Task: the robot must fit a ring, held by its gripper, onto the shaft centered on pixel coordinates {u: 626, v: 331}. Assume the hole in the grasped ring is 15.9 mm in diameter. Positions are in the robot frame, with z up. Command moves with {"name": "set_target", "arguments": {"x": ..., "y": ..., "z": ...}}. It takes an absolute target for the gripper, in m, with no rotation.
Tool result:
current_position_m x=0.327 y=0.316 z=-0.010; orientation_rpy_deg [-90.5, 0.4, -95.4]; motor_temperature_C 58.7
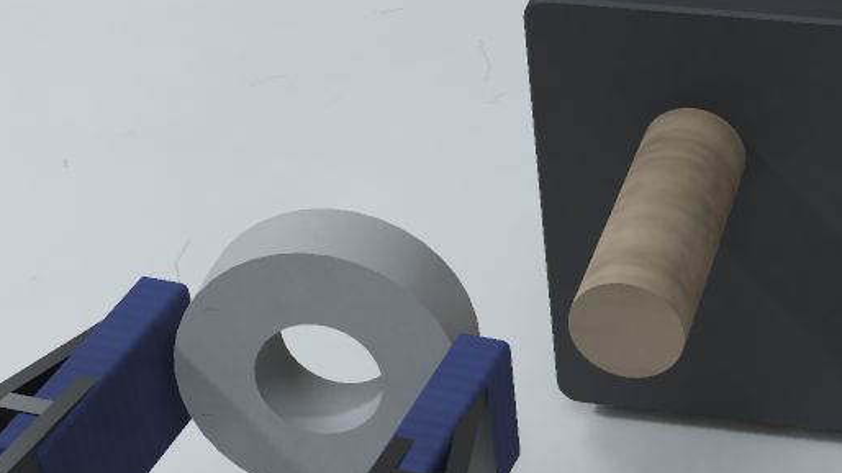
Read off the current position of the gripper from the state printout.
x=0.327 y=0.316 z=-0.010
